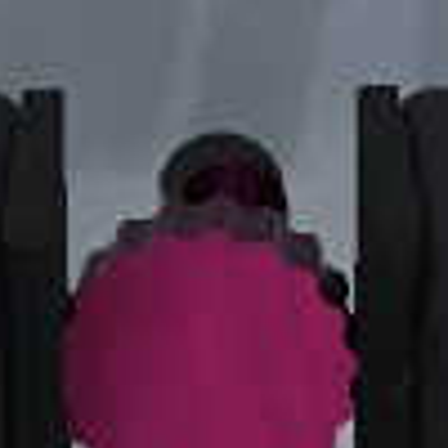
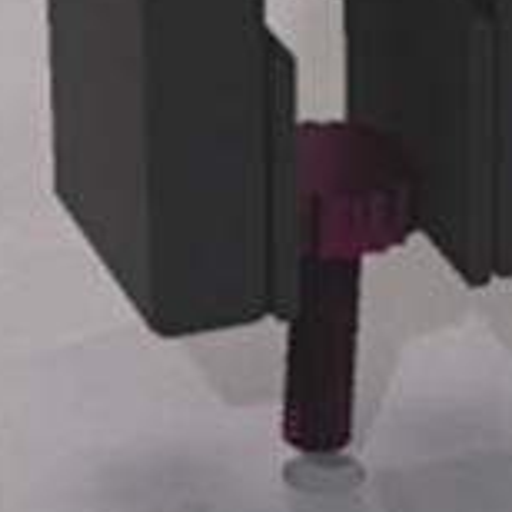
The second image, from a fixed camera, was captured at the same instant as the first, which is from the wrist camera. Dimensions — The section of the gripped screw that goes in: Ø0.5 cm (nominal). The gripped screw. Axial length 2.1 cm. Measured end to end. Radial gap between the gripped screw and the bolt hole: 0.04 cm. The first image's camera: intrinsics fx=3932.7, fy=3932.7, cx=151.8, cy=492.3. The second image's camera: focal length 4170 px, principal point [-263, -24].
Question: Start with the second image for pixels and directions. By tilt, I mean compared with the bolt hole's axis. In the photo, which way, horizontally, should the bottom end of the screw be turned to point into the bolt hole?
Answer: Right
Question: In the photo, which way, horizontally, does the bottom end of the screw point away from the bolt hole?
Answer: Left
